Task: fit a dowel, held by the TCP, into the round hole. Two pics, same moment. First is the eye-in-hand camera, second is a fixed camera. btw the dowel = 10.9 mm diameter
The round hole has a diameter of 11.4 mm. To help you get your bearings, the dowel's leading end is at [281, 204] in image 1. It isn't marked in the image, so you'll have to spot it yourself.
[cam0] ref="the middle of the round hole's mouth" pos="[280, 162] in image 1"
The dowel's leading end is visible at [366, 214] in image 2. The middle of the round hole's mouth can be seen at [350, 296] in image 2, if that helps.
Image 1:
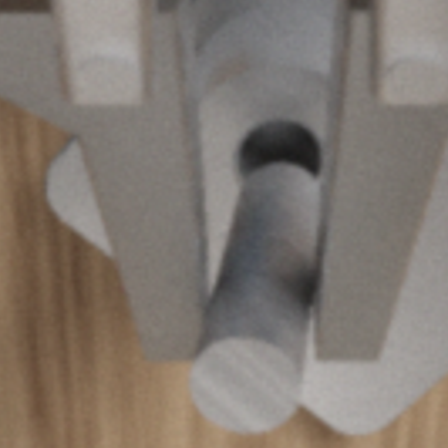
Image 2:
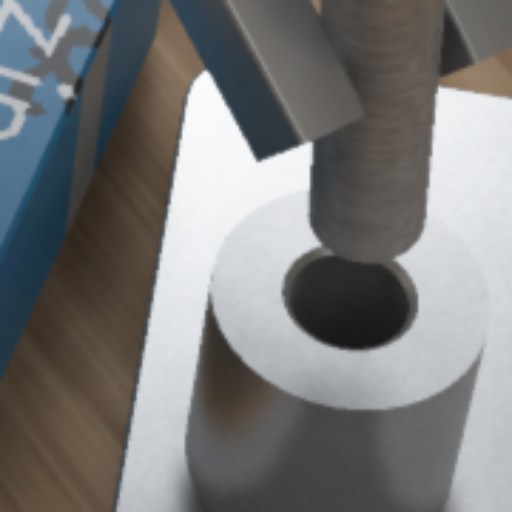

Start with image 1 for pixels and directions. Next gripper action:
Swing the dowel's back end 5 degrees right, pivoting on its tip. Then slide it straight in.
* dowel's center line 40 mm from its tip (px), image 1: [247, 375]
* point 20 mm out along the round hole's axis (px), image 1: [282, 227]
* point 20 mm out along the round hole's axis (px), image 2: [375, 171]
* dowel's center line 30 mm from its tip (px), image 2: [380, 28]
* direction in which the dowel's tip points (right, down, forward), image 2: [0.14, 0.62, 0.78]
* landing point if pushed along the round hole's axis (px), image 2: [350, 297]
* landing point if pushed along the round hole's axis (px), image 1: [279, 163]
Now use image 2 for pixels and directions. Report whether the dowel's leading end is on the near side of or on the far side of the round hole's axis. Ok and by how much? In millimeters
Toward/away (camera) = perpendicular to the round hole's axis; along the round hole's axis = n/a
0 mm
